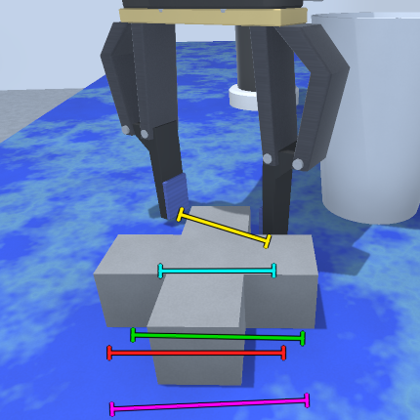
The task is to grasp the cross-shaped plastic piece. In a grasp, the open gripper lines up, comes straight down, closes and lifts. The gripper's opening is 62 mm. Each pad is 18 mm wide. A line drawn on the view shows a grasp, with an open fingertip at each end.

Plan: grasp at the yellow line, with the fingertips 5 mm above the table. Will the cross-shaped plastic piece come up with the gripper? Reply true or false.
false
